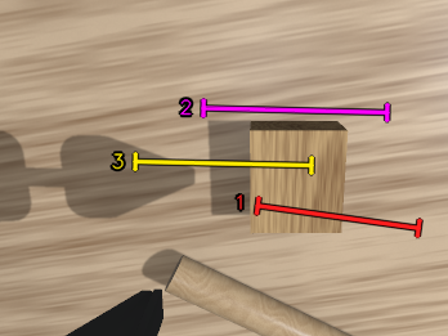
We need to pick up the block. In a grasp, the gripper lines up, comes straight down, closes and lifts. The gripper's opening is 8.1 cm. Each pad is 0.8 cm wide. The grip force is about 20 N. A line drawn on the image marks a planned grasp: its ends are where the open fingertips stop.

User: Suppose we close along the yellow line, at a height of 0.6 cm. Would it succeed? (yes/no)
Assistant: no
